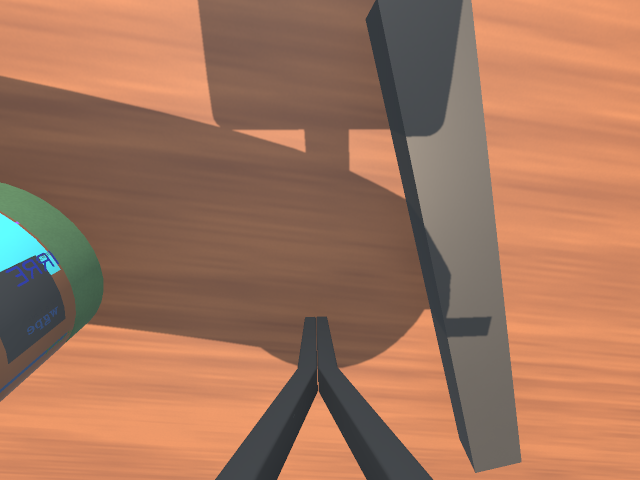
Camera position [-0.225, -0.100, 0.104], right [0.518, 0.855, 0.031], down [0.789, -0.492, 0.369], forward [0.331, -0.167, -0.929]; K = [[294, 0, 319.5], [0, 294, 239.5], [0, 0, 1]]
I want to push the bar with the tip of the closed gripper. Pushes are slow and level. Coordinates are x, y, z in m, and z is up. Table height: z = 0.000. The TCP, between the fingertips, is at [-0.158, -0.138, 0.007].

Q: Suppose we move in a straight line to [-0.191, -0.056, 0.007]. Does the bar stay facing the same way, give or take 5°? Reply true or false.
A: false

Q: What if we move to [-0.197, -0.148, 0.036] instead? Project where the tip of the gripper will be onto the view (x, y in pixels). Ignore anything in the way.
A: [213, 315]
